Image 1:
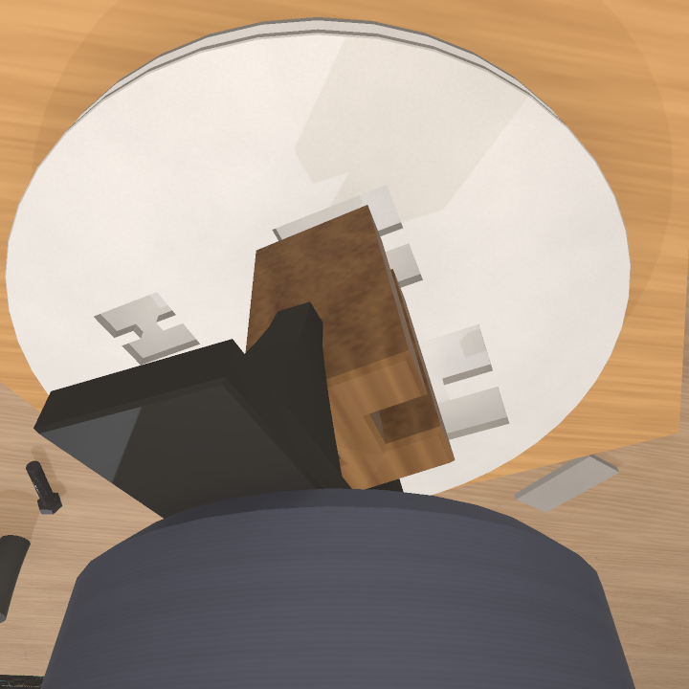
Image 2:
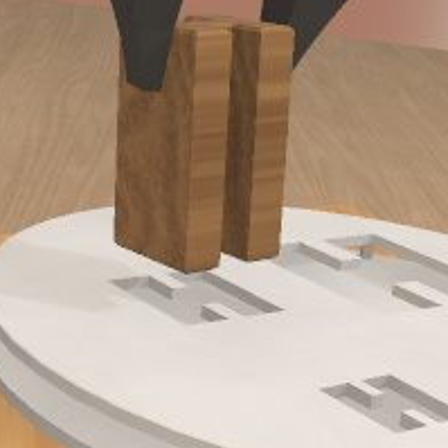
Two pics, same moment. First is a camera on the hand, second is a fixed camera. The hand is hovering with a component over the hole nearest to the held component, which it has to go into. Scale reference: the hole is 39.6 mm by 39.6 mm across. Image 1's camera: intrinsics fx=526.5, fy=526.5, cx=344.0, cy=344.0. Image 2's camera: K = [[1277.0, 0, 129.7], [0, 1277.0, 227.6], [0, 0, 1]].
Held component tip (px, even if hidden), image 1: (333,274)
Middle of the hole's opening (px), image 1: (350,256)
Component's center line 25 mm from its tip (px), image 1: (339,320)
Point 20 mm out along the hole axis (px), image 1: (354,291)
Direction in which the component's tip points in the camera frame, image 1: [-0.08, -0.62, 0.78]
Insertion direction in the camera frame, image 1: [-0.04, -0.68, 0.73]
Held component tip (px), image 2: (195,251)
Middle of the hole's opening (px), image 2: (195,295)
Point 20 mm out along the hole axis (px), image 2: (204,233)
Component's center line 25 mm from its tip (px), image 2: (199,170)
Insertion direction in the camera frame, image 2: [-0.12, 0.95, 0.28]
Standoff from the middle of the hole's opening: 1.62 cm
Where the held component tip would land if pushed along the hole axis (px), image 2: (188,302)
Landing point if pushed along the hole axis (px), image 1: (332,245)

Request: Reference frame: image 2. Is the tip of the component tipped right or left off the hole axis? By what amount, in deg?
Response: 5° right

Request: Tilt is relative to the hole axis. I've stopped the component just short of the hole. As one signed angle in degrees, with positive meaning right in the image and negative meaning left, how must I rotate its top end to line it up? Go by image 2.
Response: 5°

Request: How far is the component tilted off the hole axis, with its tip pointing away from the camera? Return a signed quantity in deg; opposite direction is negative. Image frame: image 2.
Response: -1

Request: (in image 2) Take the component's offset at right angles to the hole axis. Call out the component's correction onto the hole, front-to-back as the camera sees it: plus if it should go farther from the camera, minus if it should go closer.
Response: +7.3 mm

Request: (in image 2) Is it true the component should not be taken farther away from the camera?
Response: No

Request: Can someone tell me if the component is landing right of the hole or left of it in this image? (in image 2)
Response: It's landing left of it.

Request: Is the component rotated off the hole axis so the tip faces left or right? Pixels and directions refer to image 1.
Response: Left

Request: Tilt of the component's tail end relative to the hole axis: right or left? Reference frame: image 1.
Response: Right

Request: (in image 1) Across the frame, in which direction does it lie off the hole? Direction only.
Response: left

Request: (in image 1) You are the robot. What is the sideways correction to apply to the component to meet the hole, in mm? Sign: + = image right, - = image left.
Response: +6.0 mm
